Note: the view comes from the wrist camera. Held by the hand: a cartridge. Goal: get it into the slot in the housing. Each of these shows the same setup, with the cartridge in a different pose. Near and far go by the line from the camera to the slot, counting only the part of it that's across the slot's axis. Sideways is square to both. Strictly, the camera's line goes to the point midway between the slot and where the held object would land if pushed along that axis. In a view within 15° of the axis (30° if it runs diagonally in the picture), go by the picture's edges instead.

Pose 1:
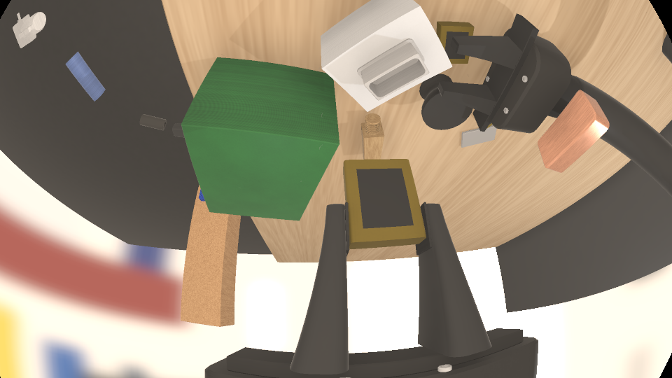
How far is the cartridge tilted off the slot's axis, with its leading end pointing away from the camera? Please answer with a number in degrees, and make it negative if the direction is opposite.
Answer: 0
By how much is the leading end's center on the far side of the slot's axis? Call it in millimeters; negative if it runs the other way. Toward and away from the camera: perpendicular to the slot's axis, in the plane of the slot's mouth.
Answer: 6.1
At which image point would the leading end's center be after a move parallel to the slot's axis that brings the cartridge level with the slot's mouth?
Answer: [362, 96]

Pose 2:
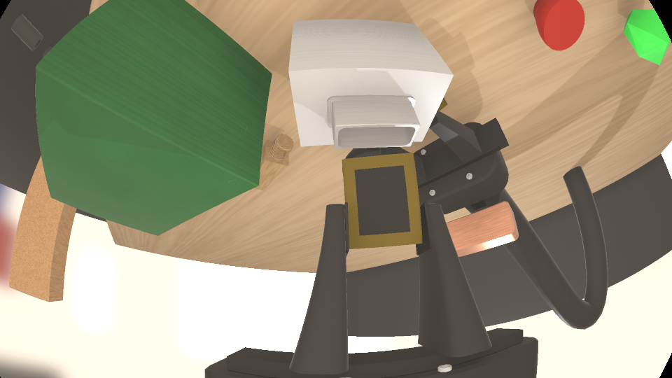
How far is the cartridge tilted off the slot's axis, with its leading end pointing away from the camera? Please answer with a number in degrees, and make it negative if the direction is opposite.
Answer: -17
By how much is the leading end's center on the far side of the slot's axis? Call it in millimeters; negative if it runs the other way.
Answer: 5.5
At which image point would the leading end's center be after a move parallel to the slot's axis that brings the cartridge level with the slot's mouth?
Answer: [374, 145]

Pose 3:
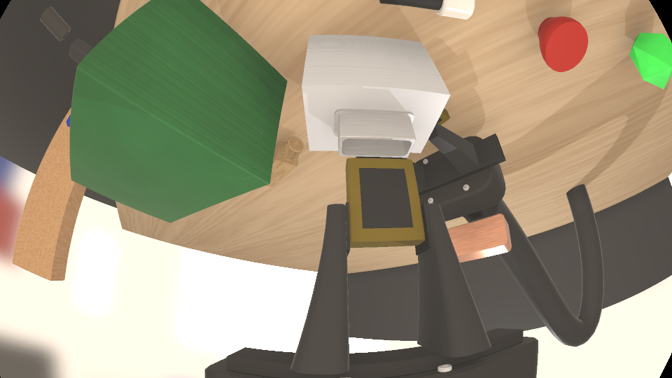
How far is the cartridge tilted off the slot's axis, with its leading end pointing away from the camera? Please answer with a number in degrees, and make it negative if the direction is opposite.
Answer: 0
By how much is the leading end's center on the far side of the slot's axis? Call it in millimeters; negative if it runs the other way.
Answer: 0.0
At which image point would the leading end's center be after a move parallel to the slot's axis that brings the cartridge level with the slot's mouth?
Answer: [376, 147]

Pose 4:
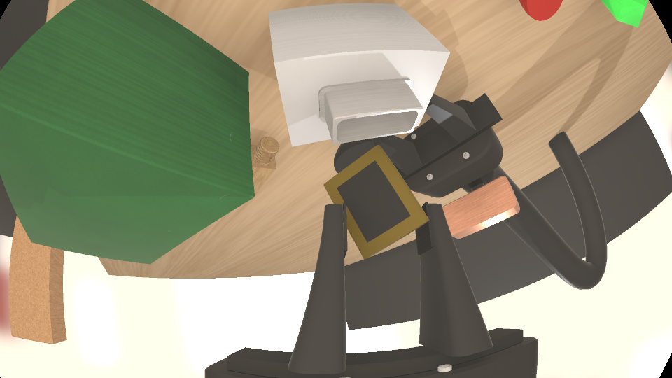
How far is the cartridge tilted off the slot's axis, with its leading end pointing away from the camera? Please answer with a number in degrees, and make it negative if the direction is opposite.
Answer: -6
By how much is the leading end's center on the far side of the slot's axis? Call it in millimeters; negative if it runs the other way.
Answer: 16.0
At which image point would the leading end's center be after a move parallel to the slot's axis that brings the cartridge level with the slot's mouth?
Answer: [350, 158]
